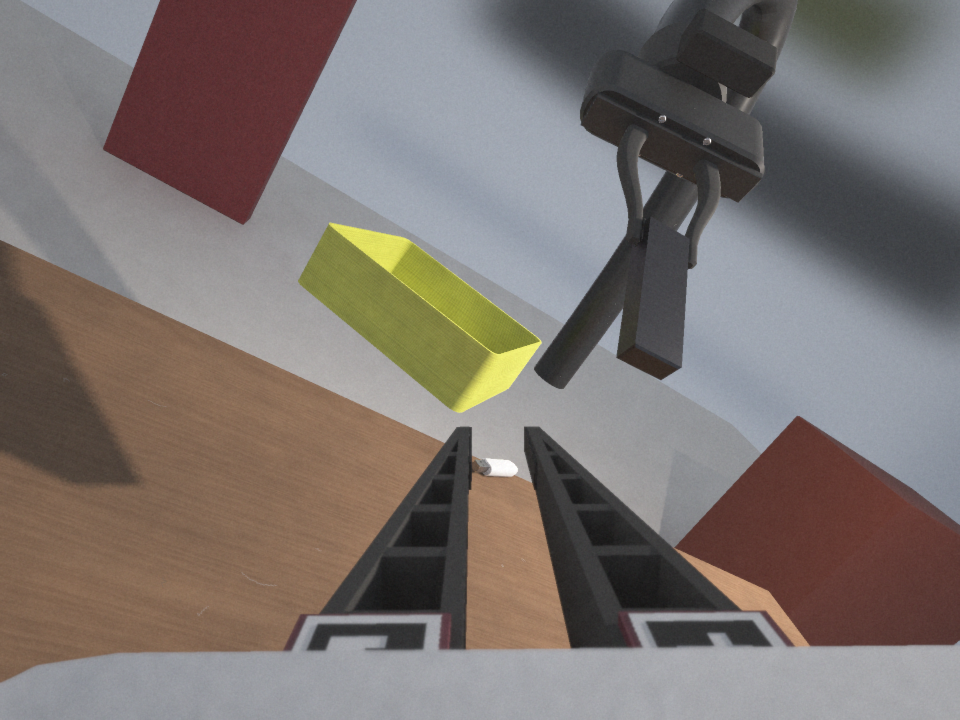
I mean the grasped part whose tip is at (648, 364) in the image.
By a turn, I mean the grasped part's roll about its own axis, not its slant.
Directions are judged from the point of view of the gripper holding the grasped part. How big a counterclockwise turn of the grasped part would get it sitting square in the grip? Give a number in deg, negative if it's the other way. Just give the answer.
-5
